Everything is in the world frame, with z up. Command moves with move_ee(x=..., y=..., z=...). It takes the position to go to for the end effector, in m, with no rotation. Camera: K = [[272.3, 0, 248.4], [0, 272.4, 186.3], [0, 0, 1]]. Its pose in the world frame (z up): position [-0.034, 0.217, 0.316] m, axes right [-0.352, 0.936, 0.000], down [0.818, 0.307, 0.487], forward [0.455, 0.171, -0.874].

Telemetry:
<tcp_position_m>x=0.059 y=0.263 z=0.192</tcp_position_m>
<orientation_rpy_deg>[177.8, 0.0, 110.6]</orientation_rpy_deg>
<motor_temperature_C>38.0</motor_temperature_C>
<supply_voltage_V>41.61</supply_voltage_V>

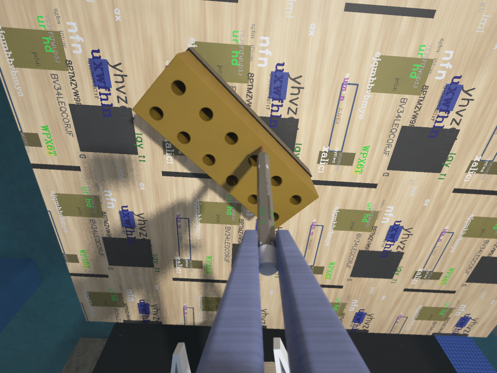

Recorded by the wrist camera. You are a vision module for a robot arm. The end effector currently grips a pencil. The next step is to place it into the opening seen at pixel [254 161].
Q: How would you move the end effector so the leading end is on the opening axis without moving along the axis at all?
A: move_ee(x=0.076, y=0.262, z=0.192)
